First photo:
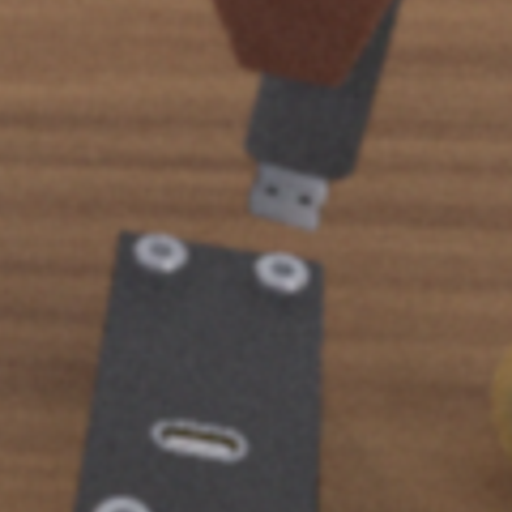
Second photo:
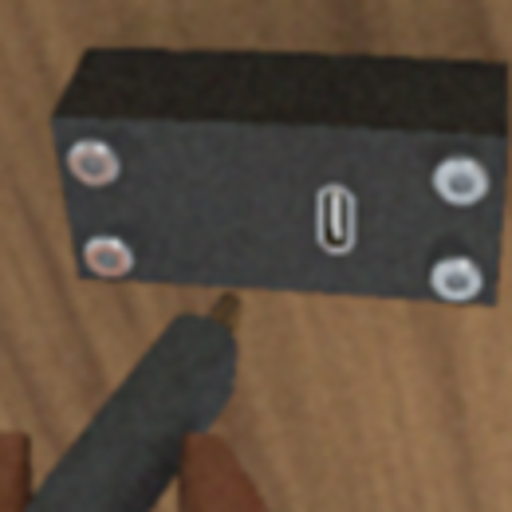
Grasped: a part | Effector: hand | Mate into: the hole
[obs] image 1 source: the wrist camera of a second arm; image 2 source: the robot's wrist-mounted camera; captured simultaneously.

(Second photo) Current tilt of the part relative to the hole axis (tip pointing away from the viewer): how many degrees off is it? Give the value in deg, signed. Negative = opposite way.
1

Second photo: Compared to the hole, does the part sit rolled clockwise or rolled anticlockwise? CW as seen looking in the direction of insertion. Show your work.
Across its tip, its midline runs from (220, 316) to (240, 324)
Matched to the hole, that would run from (220, 318) to (240, 323)
So it's rolled about 8° clockwise
Final answer: Clockwise

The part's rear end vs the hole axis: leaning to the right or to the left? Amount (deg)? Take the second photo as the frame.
Left, 15 degrees

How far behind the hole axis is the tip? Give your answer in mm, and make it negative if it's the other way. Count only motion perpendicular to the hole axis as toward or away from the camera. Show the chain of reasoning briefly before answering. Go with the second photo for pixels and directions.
The second photo: tip at (230, 320), hole at (335, 219)
The first photo: tip at (282, 219), hole at (199, 440)
Let g be the gap along the axis, d the offset away from the second photo's camera, and s the offset to the right in the second photo
s ≈ -9.3 mm
In the second photo it looks 13.0 mm out along the axis: 0.6 g + 0.8 d + 0.04 s = 13.0
In the first photo it looks 4.2 mm across the axis (right is positive): -0.99 d - 0.16 s = 4.2
Solving: g = 25.9 mm, d = -2.7 mm
Final answer: -2.7

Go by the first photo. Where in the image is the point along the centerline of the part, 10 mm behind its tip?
(304, 134)

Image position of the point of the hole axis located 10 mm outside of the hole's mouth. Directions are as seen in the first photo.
(211, 374)

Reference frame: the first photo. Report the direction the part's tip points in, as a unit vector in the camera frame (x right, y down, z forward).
[-0.15, 0.92, 0.37]

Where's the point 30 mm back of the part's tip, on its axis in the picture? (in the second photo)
(98, 497)

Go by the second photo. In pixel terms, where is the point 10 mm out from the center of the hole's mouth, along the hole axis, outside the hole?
(326, 268)

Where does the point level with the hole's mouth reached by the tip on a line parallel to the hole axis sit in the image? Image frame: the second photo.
(267, 184)

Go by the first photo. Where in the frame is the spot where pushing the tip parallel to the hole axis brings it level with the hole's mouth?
(246, 395)

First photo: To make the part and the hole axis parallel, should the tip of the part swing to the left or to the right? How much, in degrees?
Right, 3 degrees

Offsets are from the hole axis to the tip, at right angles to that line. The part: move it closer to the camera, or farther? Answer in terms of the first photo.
Closer
